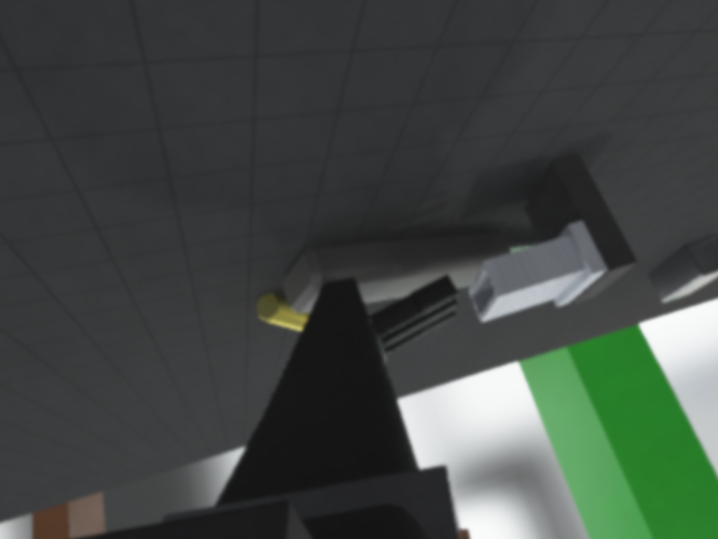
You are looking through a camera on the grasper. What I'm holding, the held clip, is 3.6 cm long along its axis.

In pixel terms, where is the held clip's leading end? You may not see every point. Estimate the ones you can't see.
[452, 296]

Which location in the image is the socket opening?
[482, 293]

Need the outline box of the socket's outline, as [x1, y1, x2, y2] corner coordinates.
[471, 268, 495, 316]

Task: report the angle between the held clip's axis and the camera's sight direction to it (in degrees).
79

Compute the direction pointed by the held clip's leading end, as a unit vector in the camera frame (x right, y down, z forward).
[0.88, -0.44, 0.18]

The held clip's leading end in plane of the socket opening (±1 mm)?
no

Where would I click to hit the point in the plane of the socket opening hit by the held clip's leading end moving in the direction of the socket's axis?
[479, 287]

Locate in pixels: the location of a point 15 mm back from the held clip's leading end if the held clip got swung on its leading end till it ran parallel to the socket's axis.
[396, 313]

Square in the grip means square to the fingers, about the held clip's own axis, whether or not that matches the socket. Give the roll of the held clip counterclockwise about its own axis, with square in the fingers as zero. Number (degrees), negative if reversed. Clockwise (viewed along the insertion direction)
-25

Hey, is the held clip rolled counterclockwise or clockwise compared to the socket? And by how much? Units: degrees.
5° counterclockwise

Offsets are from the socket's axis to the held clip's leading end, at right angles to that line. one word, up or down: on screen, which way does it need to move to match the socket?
down

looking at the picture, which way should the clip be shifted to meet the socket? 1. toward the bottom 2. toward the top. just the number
1

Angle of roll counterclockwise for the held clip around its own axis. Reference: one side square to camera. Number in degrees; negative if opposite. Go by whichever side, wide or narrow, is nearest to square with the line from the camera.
+16

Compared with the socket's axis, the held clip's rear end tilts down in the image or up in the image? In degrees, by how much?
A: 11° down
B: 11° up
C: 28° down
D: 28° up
A

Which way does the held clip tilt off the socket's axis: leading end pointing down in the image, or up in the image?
up
